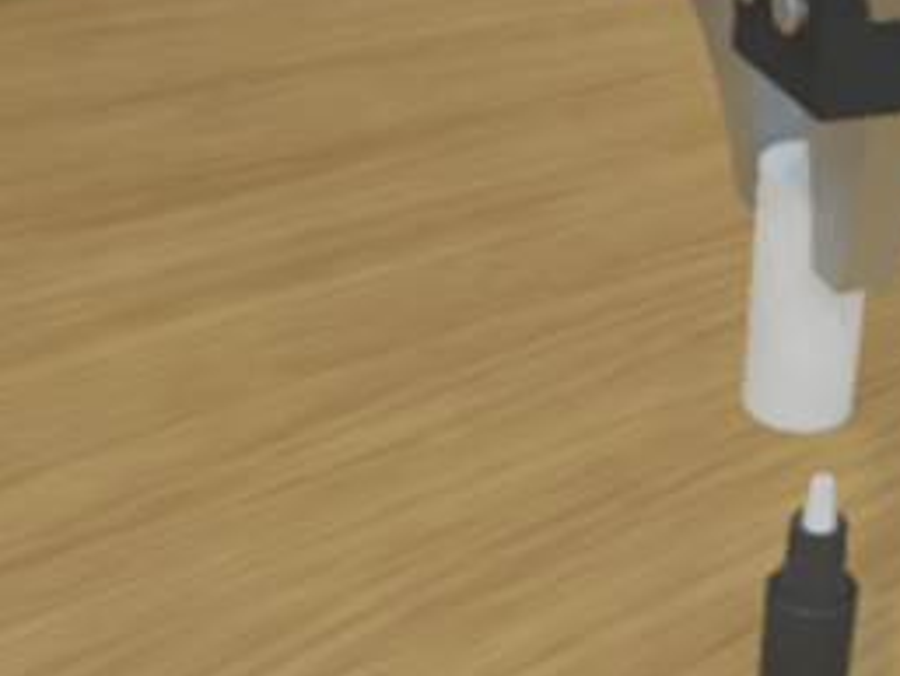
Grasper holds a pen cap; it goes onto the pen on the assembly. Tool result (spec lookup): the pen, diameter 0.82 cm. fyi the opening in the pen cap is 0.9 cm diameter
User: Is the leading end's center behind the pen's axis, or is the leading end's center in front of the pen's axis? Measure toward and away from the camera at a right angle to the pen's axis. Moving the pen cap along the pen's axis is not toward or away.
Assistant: in front
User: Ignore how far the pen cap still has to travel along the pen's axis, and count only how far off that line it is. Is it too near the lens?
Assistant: Yes
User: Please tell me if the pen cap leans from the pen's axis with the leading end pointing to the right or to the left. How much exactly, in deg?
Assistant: 0 degrees
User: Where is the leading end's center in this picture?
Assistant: (797, 404)
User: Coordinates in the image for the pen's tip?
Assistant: (823, 479)
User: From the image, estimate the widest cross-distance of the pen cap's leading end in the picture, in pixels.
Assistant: 107 px
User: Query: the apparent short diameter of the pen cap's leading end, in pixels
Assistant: 56 px
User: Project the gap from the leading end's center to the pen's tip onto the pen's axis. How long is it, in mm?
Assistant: 11.4 mm
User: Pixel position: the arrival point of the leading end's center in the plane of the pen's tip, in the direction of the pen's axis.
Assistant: (790, 484)
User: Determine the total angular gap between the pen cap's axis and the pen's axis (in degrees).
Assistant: 2 degrees
